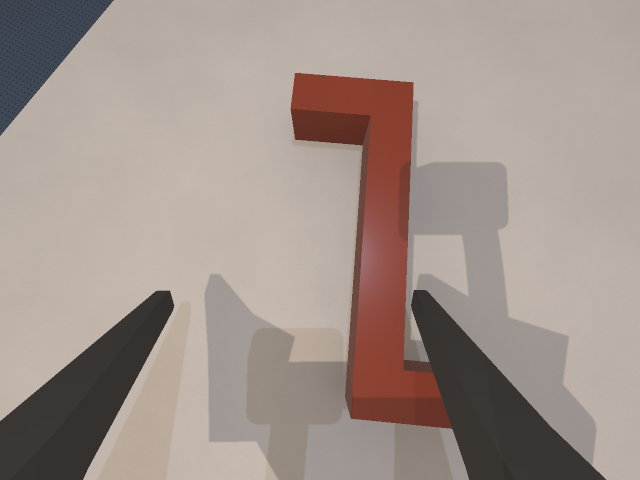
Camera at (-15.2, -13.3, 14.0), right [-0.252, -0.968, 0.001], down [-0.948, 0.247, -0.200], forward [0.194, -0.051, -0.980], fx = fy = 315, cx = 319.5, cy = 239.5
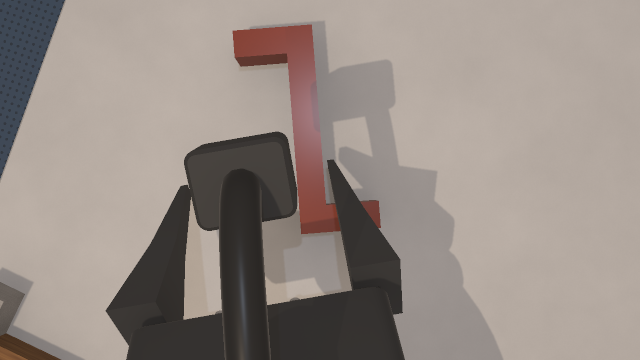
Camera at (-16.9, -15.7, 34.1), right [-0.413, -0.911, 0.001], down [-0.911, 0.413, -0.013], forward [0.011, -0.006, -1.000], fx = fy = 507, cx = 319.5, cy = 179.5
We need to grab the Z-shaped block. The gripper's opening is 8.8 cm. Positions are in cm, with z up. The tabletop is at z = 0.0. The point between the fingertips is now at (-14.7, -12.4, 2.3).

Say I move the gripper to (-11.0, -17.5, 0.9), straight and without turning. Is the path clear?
Yes
